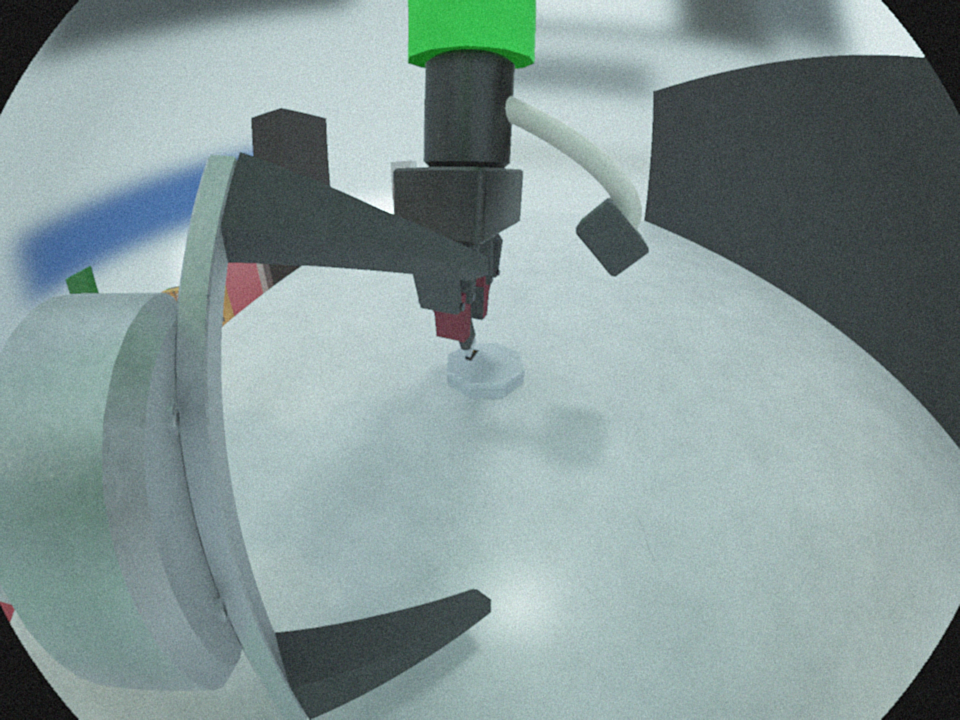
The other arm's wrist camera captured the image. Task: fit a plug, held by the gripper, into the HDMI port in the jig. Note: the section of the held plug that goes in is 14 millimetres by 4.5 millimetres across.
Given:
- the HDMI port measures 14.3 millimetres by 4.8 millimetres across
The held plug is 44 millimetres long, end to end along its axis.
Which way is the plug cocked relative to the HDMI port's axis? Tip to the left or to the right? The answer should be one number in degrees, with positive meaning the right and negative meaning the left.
9
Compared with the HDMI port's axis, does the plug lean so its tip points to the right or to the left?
right
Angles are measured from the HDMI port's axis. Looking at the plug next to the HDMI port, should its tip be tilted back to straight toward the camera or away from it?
Its tip should be tilted back toward the camera.
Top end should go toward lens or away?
away
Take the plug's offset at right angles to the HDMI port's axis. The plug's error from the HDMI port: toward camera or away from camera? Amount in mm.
Toward camera, 6 mm.
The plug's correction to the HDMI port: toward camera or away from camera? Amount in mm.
Away from camera, 6 mm.
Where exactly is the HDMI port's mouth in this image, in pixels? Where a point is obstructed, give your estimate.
[471, 354]
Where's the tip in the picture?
[470, 348]
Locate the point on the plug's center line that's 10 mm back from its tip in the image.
[468, 340]
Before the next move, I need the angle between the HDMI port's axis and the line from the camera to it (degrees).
58 degrees
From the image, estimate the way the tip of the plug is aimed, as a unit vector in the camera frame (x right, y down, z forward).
[0.14, 0.54, 0.83]
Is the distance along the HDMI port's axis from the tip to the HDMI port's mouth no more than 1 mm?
no
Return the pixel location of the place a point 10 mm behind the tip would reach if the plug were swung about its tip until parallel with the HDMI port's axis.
[470, 336]
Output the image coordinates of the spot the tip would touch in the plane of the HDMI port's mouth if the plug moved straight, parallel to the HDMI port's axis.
[470, 358]
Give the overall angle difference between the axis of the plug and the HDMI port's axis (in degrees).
26 degrees
